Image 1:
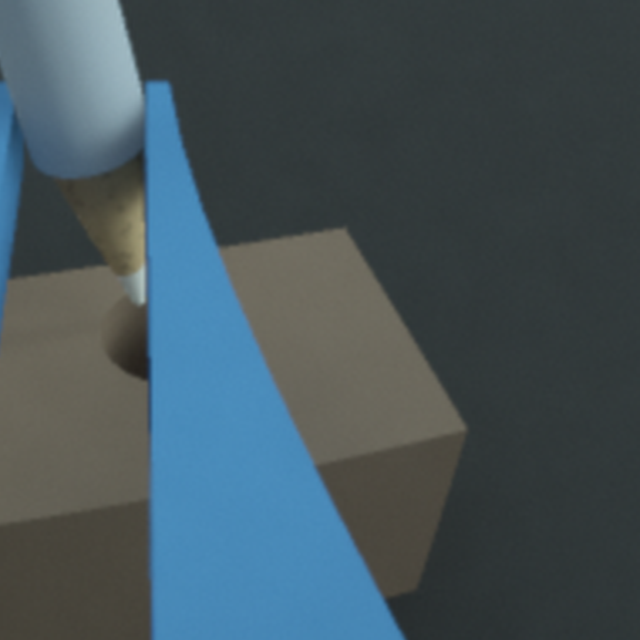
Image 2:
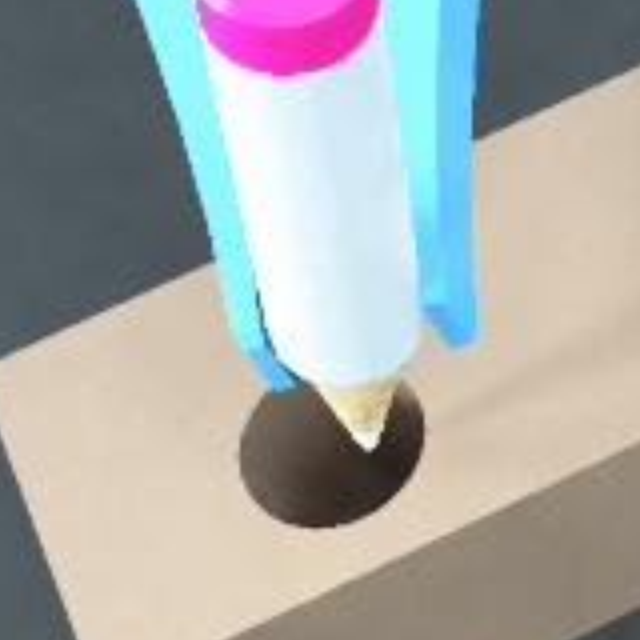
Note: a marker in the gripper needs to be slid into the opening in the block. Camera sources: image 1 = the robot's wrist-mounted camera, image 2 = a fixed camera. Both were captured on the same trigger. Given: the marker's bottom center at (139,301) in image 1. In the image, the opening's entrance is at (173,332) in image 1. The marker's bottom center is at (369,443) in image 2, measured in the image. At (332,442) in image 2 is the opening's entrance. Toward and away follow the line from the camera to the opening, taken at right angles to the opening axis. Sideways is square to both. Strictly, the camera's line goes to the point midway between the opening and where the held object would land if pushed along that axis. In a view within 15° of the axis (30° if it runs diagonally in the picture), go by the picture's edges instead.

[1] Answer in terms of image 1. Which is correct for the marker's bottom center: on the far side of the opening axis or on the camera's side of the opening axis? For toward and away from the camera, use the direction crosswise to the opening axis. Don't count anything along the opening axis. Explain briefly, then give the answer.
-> Image 1: bottom at (139,301), opening at (173,332)
Image 2: bottom at (369,443), opening at (332,442)
Let g be the gap along the axis, d the offset away from image 1's camera, and s the offset to the right in image 1
s ≈ -5.1 mm
In image 1 it looks 4.3 mm out along the axis: 0.73 g + 0.69 d + 0.01 s = 4.3
In image 2 it looks -2.5 mm out along the axis: 0.51 g - 0.76 d + 0.4 s = -2.5
Solving: g = 3.3 mm, d = 2.8 mm
Final answer: far side

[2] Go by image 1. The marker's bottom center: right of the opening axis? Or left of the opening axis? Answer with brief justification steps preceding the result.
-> Bottom at (139,301), opening at (173,332)
Gap along the axis ≈ 3.4 mm
Pushed straight in, it lands at (139,318)
Its miss has a component of 34.9 px left
Scale that way ≈ 6.84 px/mm
Offset = 34.9 / 6.84 = 5.1 mm
Final answer: left

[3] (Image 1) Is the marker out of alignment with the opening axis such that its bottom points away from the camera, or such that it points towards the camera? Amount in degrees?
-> away, 1°

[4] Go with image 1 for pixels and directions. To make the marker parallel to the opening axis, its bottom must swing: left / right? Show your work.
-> Bottom at (139,301)
30 mm back along its center line: (88,133)
If it were straight, that would be at (139,127)
The difference has a component of 51.2 px left
At about 7.72 px/mm, that's 51.2 / 7.72 = 6.6 mm
Its upper end leans asin(6.6 / 30) = 13° that way, so its bottom points right
Final answer: left
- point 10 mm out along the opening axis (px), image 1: (175,280)
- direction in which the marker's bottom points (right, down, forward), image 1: [0.22, 0.81, 0.54]
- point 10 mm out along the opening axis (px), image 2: (303,406)
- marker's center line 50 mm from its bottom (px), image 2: (328,219)
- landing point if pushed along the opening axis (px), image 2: (378,455)

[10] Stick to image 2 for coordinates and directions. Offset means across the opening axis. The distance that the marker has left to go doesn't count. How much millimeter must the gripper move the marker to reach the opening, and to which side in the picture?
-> 3.2 mm to the left

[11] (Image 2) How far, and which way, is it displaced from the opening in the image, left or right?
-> 3.2 mm right
